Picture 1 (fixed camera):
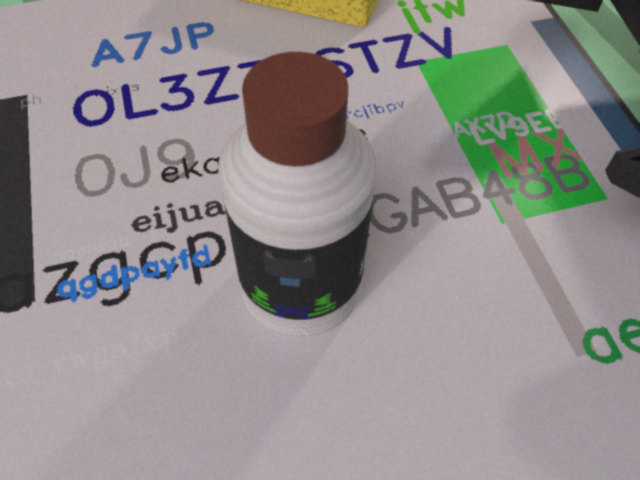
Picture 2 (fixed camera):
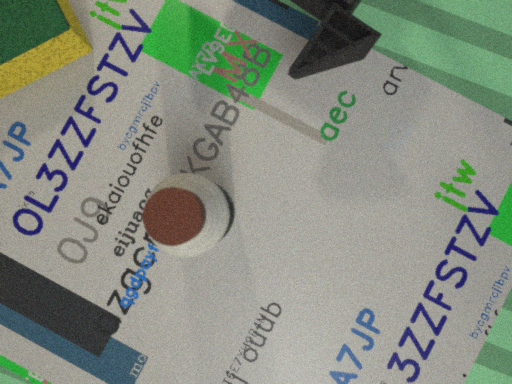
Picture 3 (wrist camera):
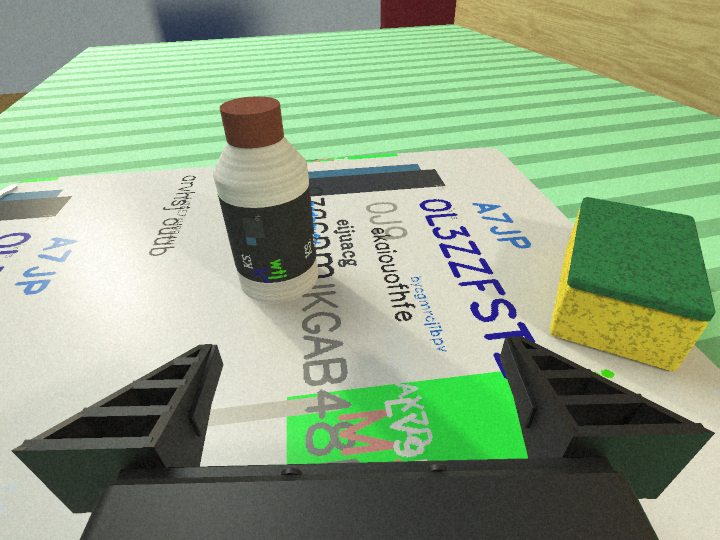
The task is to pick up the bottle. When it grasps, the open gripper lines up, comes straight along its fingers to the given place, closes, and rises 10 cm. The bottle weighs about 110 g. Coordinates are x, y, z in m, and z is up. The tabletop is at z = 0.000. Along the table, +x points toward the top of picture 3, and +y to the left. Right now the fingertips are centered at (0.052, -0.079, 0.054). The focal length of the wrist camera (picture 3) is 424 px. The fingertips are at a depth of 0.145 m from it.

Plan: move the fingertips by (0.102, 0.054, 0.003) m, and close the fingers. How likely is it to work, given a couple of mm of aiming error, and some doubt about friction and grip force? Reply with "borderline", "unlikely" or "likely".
likely
